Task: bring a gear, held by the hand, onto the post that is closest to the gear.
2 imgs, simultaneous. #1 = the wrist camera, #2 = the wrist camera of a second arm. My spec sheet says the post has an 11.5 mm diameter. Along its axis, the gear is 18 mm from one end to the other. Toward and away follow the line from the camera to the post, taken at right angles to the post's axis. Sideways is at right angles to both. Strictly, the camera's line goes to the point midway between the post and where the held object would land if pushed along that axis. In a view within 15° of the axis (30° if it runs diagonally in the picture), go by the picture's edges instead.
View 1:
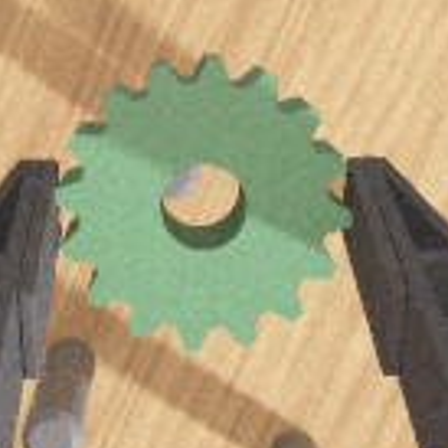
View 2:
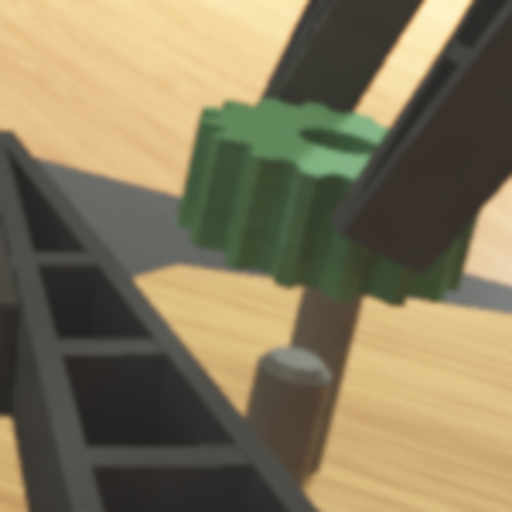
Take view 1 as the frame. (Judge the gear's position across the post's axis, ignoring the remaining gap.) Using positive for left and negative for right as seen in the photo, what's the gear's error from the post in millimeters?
-4.6 mm
